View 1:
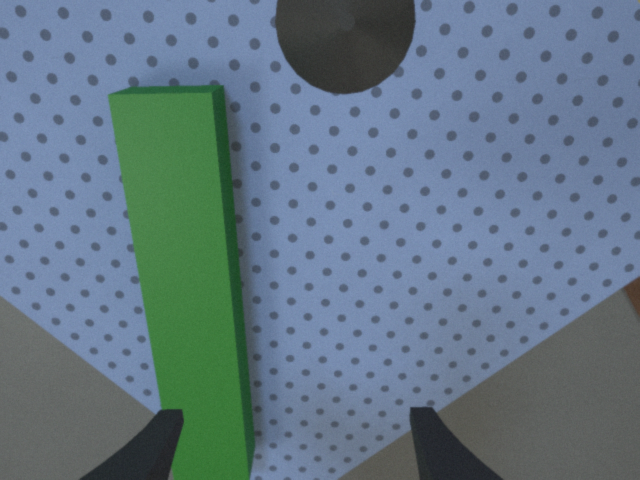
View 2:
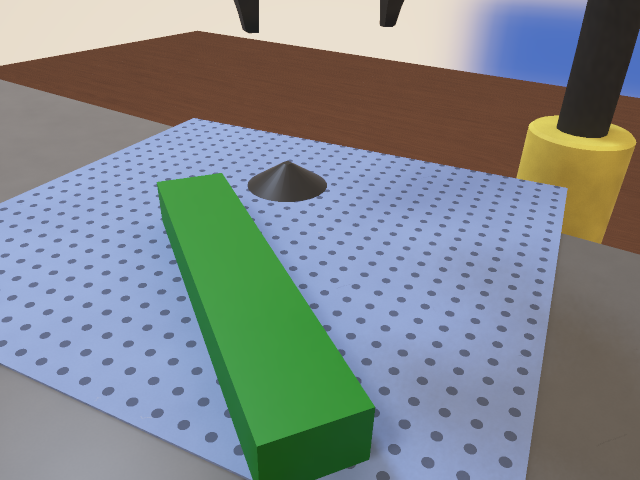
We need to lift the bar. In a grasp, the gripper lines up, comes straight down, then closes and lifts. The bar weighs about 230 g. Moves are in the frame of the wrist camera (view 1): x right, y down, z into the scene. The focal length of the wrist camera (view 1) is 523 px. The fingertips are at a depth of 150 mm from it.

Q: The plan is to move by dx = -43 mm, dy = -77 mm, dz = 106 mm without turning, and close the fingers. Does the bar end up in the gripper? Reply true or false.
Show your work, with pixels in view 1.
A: Open fingertips: (152, 185) and (285, 183)
Their height above the table: 2 mm
Way in: a finger hits the bar at (135, 207).
Answer: false
